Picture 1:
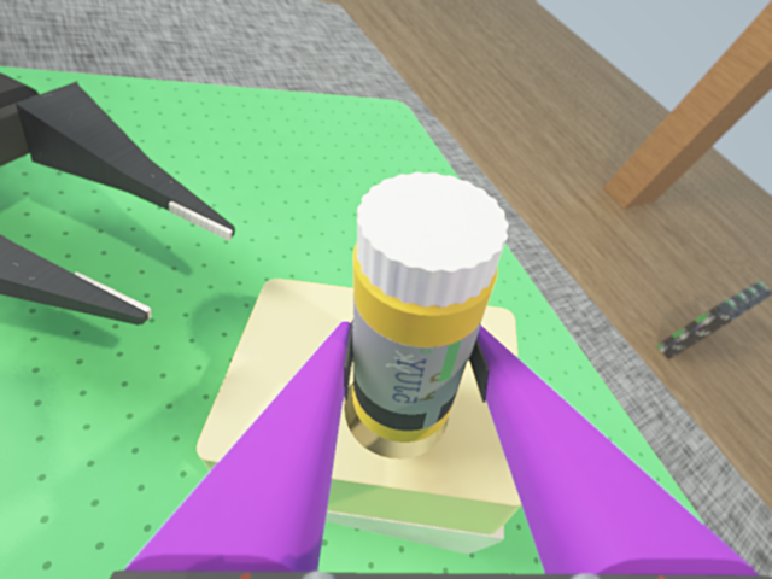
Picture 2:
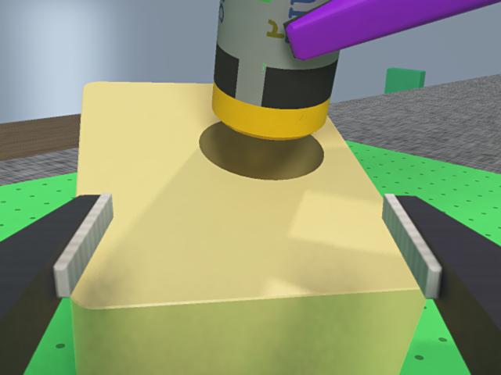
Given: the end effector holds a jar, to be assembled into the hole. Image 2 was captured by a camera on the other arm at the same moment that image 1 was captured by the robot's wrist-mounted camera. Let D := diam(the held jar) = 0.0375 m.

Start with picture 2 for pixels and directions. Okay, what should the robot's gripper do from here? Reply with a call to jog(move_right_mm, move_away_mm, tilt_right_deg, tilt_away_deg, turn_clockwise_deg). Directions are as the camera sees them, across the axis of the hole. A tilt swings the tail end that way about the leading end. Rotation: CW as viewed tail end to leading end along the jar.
jog(-0.7, -1.8, 0, 0, 0)
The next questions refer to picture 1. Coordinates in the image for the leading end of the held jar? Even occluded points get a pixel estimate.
(402, 396)
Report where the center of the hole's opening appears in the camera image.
(396, 406)
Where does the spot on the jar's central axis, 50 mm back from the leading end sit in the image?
(416, 315)
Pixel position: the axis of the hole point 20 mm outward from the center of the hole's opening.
(400, 380)
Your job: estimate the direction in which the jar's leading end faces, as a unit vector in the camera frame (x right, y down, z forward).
[-0.06, 0.67, 0.74]
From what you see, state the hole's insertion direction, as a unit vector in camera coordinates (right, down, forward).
[-0.06, 0.67, 0.74]
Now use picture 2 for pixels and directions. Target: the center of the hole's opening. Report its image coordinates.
(261, 146)
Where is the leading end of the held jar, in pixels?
(268, 115)
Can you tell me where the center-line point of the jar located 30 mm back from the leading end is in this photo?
(280, 25)
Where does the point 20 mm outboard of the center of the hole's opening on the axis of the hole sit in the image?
(269, 91)
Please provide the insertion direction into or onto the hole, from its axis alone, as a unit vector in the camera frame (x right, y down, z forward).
[-0.10, 0.83, 0.55]
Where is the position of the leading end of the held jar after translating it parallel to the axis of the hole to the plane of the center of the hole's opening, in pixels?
(264, 143)
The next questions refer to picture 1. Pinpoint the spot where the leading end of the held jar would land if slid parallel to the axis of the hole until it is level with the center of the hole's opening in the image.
(400, 409)
